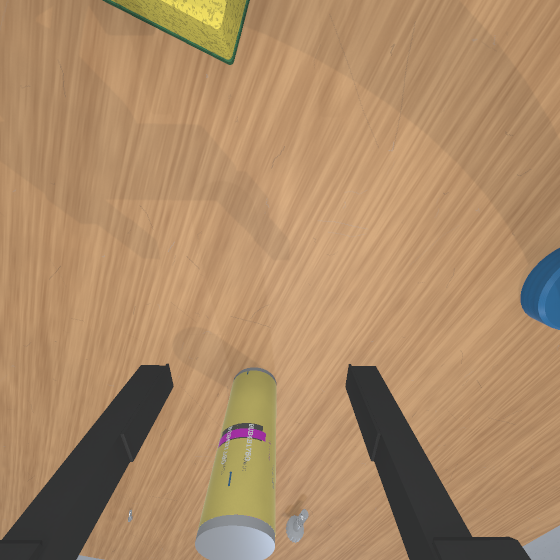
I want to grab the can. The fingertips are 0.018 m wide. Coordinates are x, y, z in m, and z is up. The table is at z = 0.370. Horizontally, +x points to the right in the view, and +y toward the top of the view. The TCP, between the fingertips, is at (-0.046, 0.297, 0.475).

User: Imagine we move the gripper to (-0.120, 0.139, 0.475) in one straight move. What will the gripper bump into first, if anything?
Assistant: The can

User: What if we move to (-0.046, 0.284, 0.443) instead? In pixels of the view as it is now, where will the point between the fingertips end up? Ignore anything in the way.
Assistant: (263, 355)

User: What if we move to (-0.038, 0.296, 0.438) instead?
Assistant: (274, 338)
